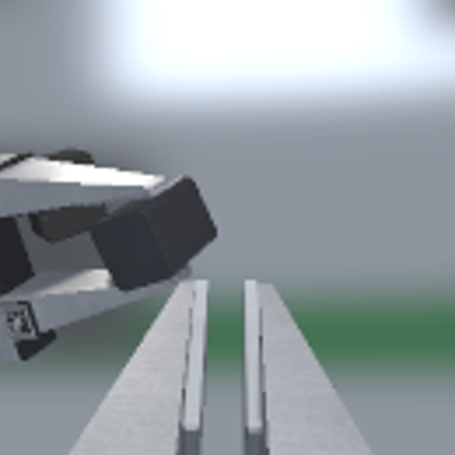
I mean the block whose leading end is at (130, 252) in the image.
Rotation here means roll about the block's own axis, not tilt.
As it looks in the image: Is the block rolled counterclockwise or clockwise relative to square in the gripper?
Counterclockwise
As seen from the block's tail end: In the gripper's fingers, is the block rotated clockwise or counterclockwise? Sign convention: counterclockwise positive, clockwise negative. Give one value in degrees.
-10
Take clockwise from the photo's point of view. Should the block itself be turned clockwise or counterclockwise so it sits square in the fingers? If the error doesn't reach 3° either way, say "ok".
Clockwise
